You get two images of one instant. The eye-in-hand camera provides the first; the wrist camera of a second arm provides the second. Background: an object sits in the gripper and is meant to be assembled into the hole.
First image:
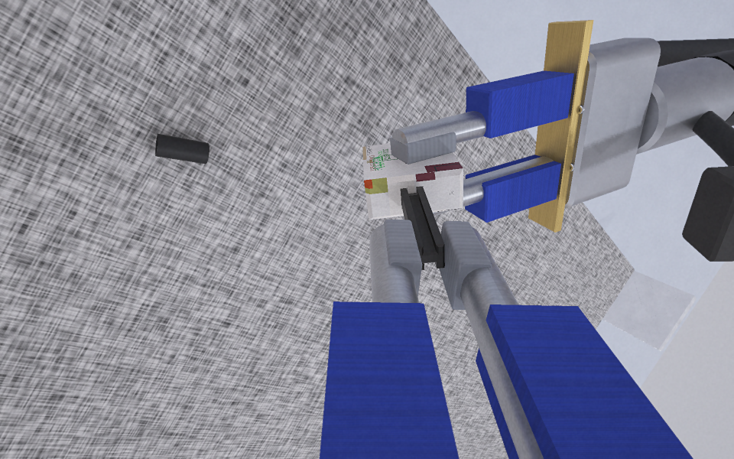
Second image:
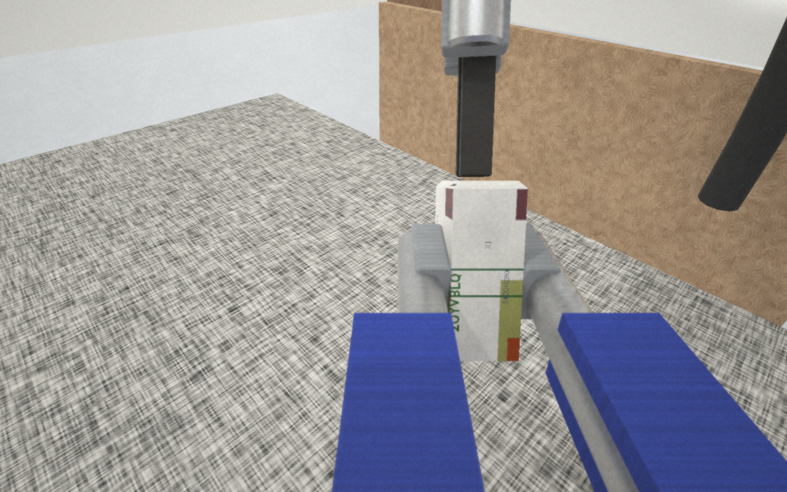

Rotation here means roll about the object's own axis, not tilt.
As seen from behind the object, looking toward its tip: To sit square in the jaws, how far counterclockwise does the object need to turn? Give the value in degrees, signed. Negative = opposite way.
-9

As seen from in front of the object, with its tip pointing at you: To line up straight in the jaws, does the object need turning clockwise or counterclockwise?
counterclockwise

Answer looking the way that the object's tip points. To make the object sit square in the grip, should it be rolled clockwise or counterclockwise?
clockwise
